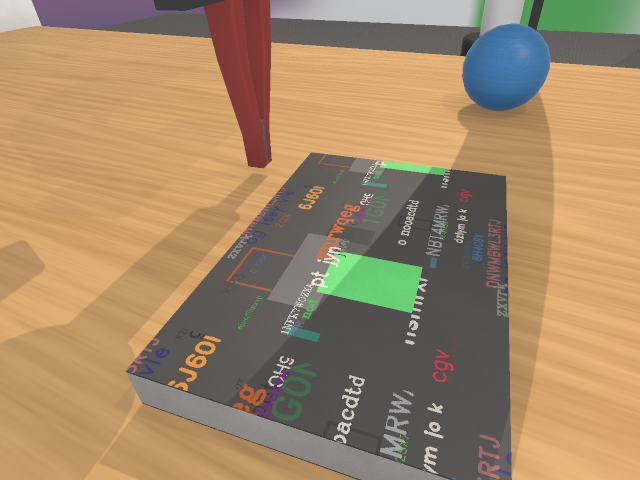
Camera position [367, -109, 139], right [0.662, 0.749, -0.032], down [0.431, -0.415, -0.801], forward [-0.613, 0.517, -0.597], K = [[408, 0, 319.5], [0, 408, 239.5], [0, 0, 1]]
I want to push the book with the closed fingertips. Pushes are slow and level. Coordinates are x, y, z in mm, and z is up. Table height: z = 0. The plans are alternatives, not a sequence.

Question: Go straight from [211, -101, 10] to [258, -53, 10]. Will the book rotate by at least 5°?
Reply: Yes

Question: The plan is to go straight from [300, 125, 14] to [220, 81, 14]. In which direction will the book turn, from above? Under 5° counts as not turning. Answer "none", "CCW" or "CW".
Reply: CCW

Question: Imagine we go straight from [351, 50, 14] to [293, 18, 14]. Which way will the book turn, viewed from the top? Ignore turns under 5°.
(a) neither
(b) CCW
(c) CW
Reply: a

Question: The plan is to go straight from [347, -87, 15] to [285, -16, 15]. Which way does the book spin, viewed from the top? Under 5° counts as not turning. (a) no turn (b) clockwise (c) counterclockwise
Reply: a

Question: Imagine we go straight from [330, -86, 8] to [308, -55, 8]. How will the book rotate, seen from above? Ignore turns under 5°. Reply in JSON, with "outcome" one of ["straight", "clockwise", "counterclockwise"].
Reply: {"outcome": "straight"}

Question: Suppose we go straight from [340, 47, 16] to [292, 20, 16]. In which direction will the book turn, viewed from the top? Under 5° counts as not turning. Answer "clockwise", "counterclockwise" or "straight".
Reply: straight

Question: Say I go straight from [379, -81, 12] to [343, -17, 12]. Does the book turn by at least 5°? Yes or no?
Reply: Yes

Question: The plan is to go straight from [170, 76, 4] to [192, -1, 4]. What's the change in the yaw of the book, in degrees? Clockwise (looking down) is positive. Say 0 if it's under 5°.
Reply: -26
